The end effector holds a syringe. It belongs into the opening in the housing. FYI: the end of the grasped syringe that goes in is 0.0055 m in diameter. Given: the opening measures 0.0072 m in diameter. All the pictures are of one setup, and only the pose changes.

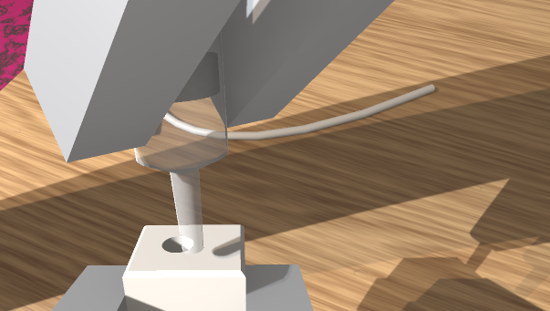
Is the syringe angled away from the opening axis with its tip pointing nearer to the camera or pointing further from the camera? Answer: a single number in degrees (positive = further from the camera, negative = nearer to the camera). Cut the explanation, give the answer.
-0.3
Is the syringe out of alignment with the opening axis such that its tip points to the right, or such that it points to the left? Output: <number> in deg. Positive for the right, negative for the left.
2.2
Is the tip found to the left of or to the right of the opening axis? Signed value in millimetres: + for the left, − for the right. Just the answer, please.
-3.1
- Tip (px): (193, 248)
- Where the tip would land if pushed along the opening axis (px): (194, 263)
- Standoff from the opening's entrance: 3.7 mm

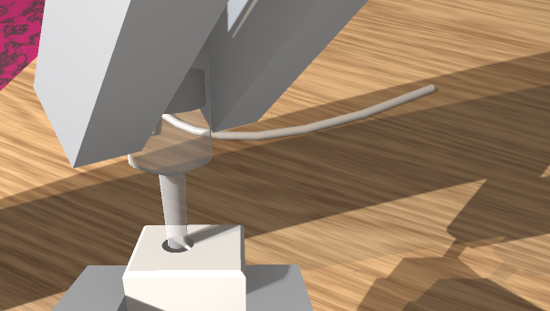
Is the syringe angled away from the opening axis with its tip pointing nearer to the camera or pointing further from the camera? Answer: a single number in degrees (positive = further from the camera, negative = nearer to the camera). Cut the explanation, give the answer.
0.0
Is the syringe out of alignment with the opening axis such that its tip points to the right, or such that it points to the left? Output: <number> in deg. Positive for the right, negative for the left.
0.0
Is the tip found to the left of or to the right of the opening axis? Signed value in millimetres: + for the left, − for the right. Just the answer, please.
0.0
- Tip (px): (177, 243)
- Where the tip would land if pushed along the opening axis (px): (178, 244)
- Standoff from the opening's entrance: 0.1 mm

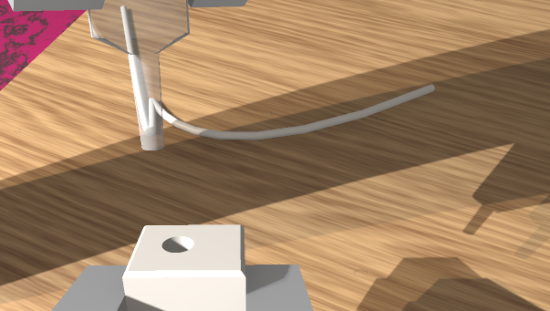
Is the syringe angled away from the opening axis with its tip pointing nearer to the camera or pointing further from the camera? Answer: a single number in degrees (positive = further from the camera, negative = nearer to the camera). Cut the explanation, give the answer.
0.0
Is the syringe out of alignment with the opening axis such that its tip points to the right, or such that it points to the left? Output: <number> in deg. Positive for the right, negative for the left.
0.1
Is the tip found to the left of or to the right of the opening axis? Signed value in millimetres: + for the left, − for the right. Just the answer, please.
3.3
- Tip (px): (153, 147)
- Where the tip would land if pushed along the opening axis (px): (163, 248)
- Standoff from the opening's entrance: 23.5 mm

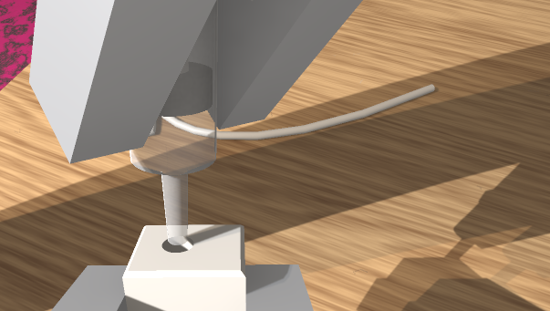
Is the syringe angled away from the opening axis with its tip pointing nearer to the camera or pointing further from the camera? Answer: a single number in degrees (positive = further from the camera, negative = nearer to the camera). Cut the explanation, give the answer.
5.6
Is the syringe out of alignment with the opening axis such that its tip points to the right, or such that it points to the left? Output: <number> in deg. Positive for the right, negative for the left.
-1.6
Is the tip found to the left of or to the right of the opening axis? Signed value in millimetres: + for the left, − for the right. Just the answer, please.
-0.1
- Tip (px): (177, 239)
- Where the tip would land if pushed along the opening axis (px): (178, 244)
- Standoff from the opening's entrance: 1.3 mm

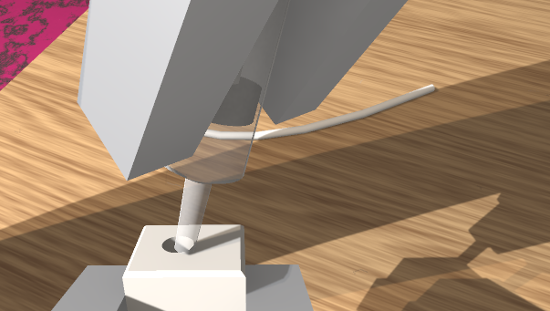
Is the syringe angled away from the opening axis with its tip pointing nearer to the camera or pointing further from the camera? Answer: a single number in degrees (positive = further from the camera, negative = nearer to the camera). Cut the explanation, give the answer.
4.1
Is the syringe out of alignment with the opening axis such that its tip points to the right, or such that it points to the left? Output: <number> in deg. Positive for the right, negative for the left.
-13.3
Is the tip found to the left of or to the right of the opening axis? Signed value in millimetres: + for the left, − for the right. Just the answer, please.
-1.4
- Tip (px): (184, 248)
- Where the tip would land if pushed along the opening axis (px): (184, 251)
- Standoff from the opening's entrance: 0.7 mm

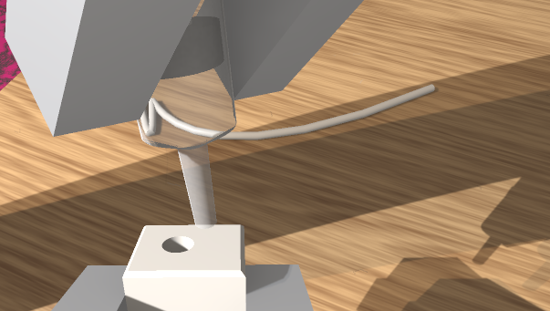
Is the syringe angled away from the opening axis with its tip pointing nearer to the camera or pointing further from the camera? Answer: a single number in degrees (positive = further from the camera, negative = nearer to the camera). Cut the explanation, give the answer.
5.8
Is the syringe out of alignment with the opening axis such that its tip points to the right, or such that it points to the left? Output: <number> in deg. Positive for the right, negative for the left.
6.5
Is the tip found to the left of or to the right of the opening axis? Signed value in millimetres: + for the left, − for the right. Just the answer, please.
-6.3
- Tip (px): (206, 222)
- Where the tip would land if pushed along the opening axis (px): (207, 259)
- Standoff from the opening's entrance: 9.0 mm

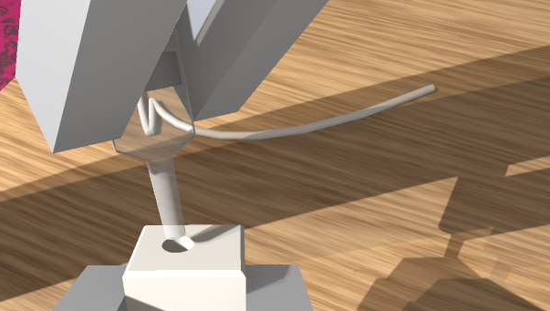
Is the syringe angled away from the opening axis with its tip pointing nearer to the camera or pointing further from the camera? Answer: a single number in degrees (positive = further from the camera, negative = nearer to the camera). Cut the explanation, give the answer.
-11.5
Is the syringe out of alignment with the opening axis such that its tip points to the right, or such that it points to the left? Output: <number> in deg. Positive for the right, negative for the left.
6.9
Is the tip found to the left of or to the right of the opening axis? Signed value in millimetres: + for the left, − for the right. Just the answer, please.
0.3
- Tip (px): (175, 235)
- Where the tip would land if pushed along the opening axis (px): (176, 247)
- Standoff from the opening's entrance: 3.1 mm
